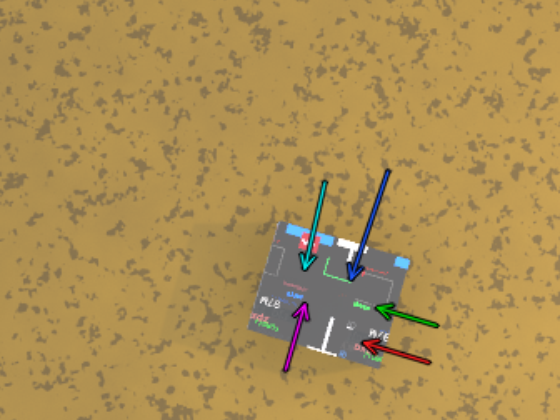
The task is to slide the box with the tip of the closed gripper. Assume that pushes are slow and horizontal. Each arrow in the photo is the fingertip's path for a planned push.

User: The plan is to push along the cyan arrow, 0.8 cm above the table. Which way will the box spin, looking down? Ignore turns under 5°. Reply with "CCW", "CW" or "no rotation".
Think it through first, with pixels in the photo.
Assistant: The push goes from (325, 182) to (304, 268).
In the photo, it goes mostly down.
The center of mass is at (327, 293).
The push's line passes left of the center of mass.
Pushing down, left of the center of mass, turns it counterclockwise.
Answer: CCW
